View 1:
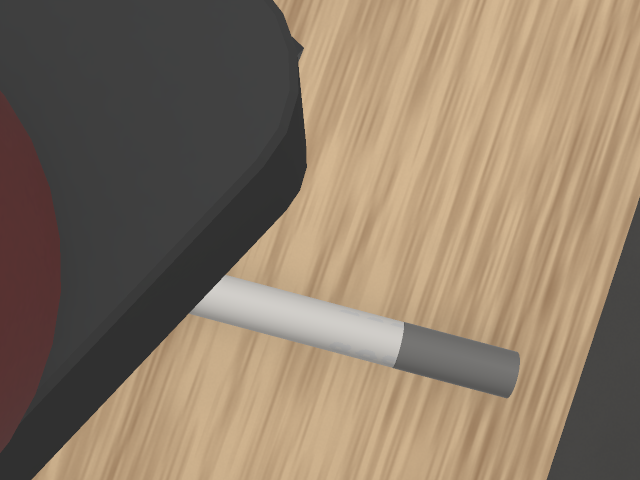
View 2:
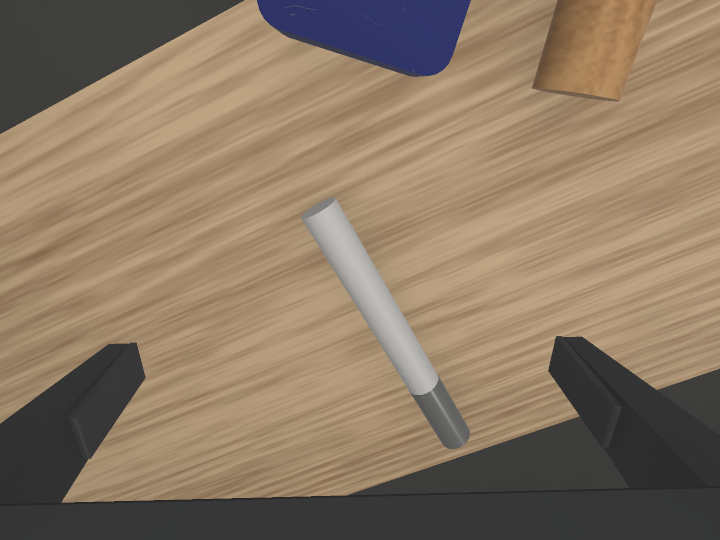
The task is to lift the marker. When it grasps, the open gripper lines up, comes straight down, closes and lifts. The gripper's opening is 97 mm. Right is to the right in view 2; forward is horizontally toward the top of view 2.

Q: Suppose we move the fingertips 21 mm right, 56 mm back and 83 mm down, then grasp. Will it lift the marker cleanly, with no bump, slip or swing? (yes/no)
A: yes

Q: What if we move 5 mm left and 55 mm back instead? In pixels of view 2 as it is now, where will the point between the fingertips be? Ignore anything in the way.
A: [334, 513]

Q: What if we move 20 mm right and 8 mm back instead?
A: [431, 383]

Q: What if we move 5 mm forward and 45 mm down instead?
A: [348, 263]
